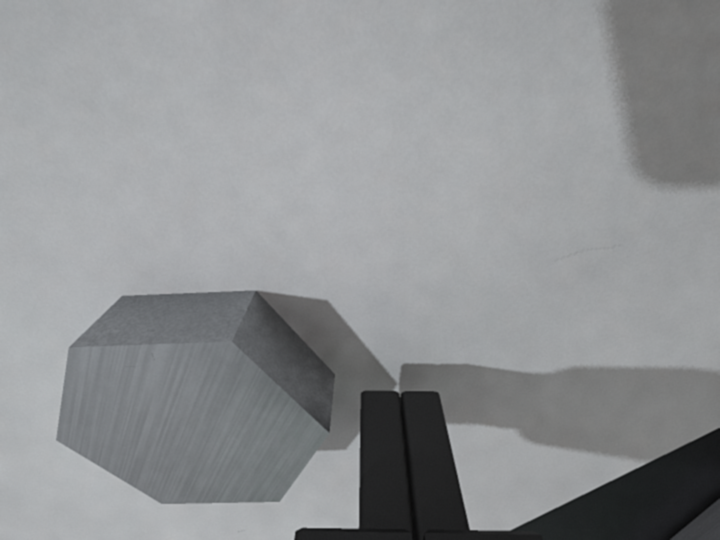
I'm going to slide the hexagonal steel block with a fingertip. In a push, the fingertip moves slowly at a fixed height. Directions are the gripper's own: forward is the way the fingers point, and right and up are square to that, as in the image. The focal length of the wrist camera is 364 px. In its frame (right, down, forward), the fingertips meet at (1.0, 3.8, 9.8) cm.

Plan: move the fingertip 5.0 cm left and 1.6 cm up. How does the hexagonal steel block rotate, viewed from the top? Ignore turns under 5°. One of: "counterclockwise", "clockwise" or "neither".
counterclockwise

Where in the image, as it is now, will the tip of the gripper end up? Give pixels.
(200, 363)

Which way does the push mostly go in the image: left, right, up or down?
left

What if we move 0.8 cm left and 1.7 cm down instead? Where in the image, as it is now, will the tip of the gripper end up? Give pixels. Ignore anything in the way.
(367, 447)
